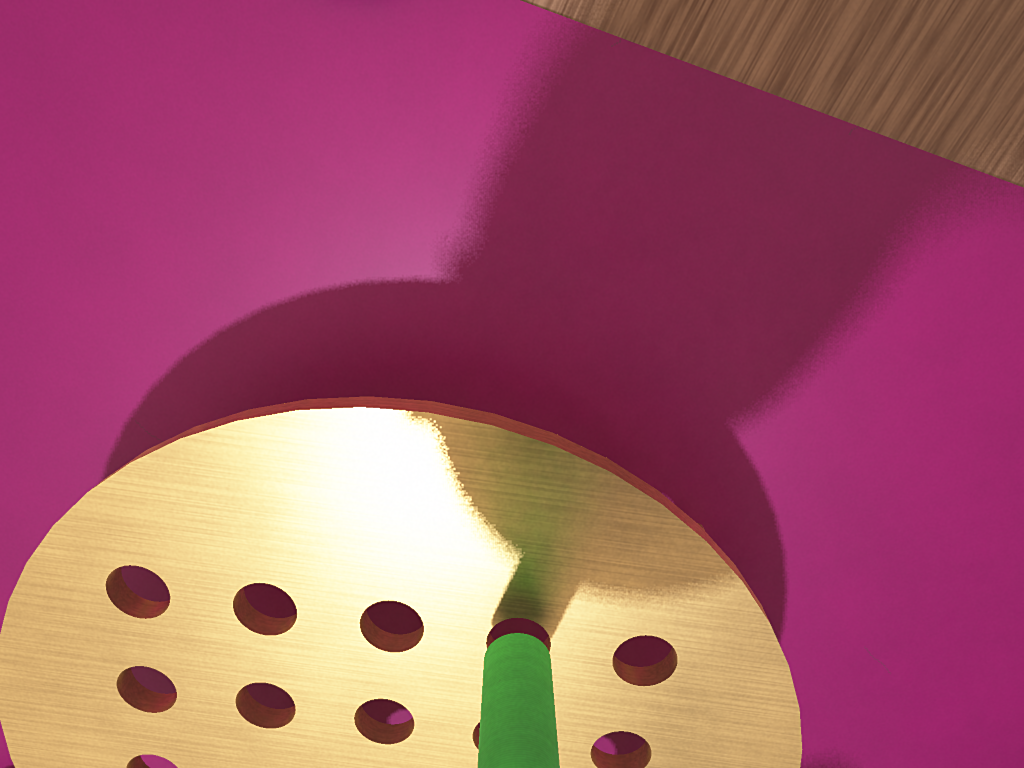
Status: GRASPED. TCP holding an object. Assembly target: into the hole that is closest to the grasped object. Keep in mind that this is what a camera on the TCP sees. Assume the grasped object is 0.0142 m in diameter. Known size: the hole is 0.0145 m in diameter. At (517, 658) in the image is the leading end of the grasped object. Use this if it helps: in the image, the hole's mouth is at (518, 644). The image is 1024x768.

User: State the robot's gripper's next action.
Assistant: Swing the object's back end 2 degrees left and 4 degrees to the far side, pivoting on its leading end. Shift the object 2.2 mm to the far side. Then guide it straight in.

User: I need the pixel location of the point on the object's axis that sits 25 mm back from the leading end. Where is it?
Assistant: (518, 755)

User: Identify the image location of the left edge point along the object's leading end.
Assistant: (489, 657)

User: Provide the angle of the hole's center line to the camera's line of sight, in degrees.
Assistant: 42 degrees

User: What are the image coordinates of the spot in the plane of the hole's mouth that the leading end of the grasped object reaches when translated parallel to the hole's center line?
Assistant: (518, 636)

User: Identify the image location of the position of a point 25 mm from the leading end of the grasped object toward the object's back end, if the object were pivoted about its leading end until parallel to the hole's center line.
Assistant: (512, 762)
